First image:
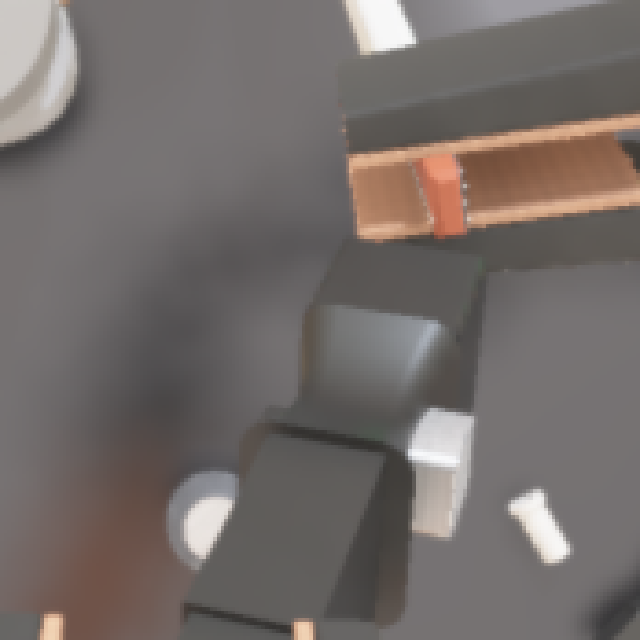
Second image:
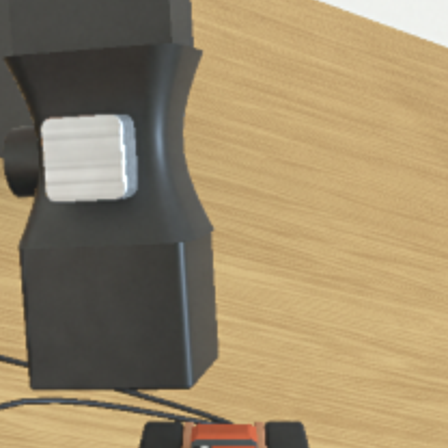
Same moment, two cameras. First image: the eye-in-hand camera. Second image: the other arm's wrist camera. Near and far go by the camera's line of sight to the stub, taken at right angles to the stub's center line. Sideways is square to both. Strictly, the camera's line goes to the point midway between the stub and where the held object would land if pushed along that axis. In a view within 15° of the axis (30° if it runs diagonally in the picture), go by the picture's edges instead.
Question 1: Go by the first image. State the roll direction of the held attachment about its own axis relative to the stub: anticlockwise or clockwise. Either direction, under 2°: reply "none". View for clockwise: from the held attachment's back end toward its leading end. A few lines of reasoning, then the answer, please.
Across its leading end, its midline runs from (339, 311) to (481, 335)
Matched to the stub, that would run from (339, 323) to (481, 323)
So it's rolled about 11° clockwise
Answer: clockwise
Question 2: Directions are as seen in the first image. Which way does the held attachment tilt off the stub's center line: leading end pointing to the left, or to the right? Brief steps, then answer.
Leading end at (409, 323)
30 mm back along its center line: (325, 522)
If it were straight, that would be at (457, 494)
The difference has a component of 136.2 px to the left
At about 13.69 px/mm, that's 136.2 / 13.69 = 9.9 mm
Its back end leans asin(9.9 / 30) = 19° that way, so its leading end points to the right
Answer: right
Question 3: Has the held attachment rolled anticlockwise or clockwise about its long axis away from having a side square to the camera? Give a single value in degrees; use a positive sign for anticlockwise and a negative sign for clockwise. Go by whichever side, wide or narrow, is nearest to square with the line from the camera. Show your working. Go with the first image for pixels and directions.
Across its leading end, its midline runs from (339, 311) to (481, 335)
Square to the camera, that would run from (342, 295) to (477, 351)
So it's rolled about 16° anticlockwise
Answer: 16
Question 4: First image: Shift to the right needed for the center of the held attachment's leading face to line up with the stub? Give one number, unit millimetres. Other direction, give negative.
6.5
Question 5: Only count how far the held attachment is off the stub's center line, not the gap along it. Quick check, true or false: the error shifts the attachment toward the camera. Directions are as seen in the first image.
False
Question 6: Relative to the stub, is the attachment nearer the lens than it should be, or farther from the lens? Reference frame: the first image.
Farther
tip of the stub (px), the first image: (449, 205)
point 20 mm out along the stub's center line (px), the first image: (485, 296)
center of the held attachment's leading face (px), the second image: (128, 373)
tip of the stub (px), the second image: (224, 429)
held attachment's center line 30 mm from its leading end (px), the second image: (106, 62)
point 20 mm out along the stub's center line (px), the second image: (224, 235)
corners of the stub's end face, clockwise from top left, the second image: (197, 422), (250, 422), (251, 435), (196, 435)
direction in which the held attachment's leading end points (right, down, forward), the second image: [0.06, 0.99, 0.08]
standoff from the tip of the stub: 2.9 mm
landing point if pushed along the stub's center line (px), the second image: (129, 398)
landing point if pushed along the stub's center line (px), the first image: (405, 310)
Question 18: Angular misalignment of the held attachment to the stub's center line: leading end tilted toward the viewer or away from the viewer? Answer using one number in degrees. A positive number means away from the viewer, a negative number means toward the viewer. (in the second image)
-19
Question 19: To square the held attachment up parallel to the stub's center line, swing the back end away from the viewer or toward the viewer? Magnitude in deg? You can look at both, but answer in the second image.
toward, 19°
